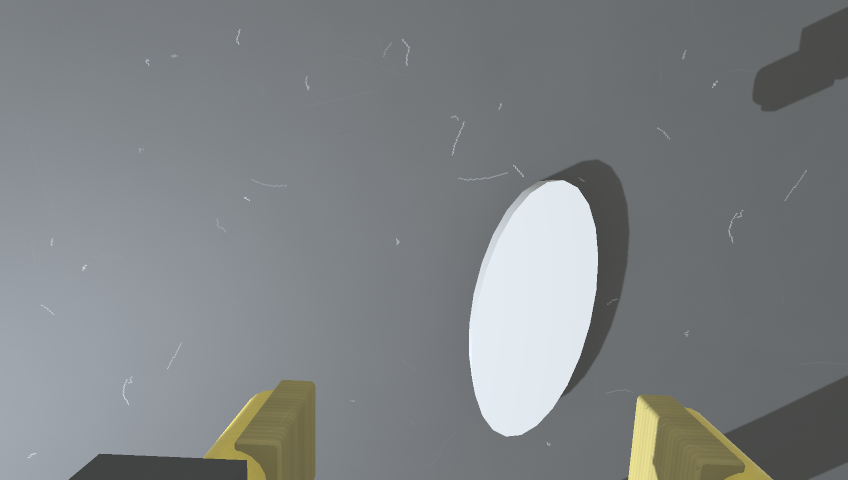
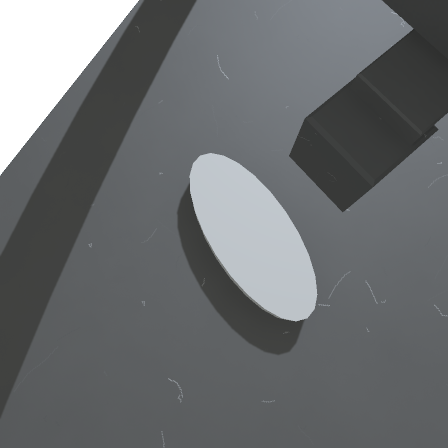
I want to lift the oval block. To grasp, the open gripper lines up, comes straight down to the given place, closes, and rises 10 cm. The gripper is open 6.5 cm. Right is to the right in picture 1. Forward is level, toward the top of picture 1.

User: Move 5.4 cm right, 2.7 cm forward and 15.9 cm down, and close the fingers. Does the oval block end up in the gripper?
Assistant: Yes.
